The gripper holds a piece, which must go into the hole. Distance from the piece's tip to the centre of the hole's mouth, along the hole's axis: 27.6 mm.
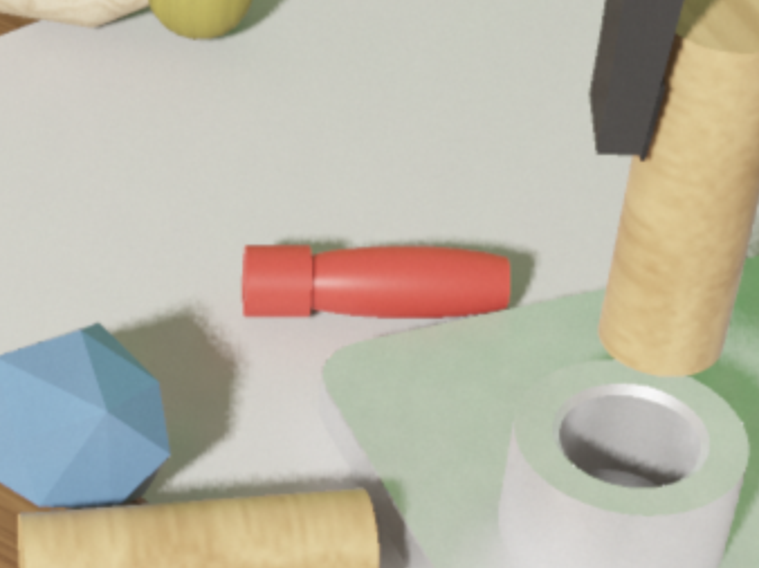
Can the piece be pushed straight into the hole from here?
No. Shift the piece 5.6 mm to the far side. Then guide it straight in.
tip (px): x=661, y=335
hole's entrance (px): x=630, y=435
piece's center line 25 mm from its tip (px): x=687, y=214
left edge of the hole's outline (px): x=561, y=421
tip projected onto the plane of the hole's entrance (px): x=634, y=457
